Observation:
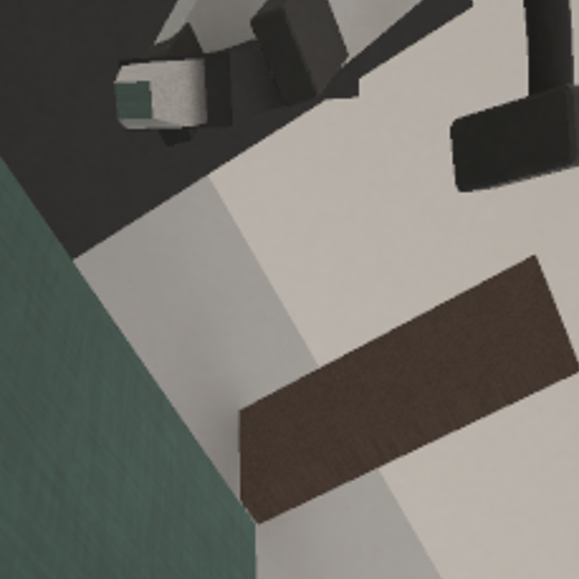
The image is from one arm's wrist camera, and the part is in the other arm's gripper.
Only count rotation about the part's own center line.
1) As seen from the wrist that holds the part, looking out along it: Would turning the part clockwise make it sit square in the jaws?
Yes
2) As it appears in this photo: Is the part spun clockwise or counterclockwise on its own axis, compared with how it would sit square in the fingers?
Clockwise
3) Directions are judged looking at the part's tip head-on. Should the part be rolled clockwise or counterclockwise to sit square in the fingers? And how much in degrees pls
Counterclockwise, 12°
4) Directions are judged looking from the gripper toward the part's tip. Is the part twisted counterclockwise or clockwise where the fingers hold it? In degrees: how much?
Counterclockwise, 12°
